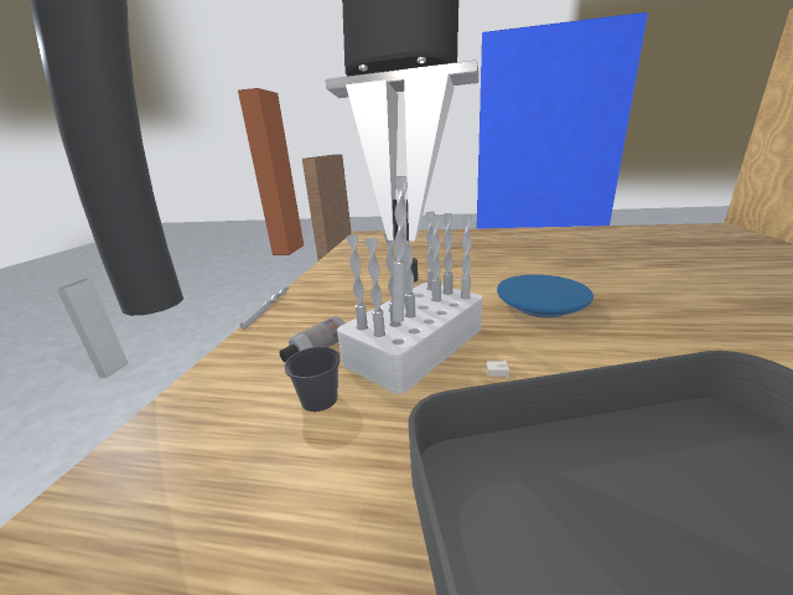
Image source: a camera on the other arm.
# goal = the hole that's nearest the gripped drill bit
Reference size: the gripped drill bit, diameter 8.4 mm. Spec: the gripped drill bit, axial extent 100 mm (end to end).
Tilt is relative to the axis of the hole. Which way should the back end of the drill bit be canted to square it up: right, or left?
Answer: It should be canted left.

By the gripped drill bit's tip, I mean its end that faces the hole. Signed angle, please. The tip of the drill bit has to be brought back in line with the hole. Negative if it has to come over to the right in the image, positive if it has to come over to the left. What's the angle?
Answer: -5°

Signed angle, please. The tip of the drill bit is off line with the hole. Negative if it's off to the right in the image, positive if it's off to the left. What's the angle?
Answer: 5°

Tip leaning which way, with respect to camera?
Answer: Toward the camera.
